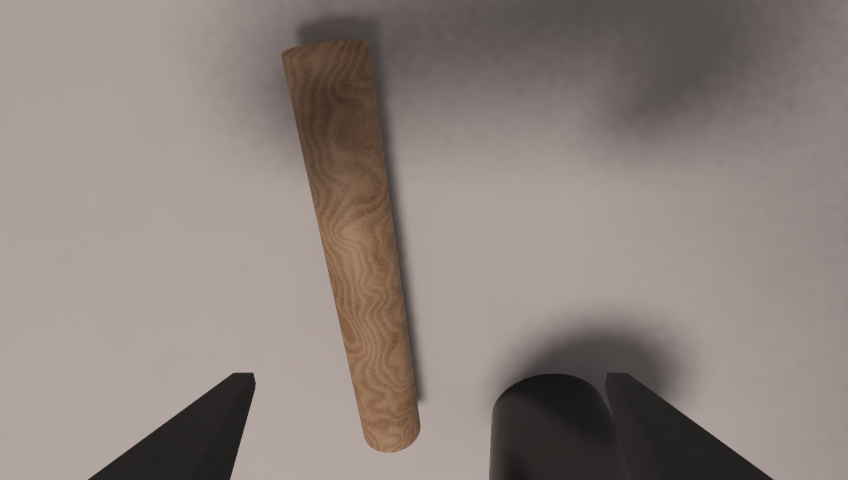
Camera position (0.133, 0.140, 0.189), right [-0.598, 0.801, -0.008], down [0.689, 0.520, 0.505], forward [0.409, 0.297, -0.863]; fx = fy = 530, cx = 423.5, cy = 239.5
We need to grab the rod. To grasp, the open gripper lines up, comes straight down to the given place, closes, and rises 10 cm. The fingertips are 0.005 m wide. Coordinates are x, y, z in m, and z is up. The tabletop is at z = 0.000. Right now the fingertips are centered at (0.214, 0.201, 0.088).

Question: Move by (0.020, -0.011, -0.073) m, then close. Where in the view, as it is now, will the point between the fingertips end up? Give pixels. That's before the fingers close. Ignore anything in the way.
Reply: (376, 257)

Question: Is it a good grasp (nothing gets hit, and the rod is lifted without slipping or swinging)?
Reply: Yes
